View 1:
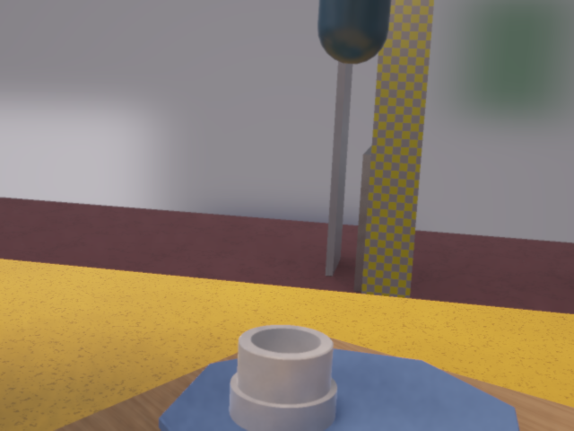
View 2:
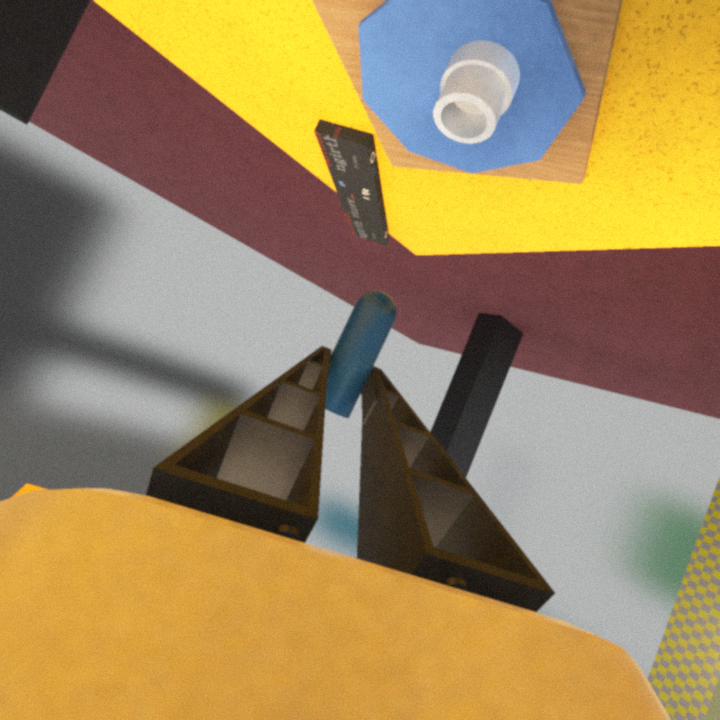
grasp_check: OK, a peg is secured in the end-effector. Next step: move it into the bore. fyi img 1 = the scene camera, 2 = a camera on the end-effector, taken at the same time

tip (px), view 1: (350, 63)
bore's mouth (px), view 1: (285, 340)
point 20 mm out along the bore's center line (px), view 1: (289, 276)
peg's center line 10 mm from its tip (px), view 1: (352, 28)
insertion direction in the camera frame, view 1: [-0.05, 0.98, 0.17]
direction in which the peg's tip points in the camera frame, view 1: [-0.06, 0.98, 0.21]
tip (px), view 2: (384, 293)
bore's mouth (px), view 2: (463, 120)
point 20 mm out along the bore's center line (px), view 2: (446, 160)
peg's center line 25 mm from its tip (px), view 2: (361, 340)
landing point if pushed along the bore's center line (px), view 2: (449, 140)
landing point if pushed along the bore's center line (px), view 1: (332, 337)

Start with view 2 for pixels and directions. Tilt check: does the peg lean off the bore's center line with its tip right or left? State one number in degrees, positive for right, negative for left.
2

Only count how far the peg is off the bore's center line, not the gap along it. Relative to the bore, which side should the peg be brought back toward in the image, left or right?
Right

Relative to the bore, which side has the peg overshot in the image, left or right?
Left

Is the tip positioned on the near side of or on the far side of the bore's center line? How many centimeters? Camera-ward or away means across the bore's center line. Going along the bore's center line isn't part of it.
1.52 cm to the far side

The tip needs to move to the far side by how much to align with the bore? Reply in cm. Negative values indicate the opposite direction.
-1.52
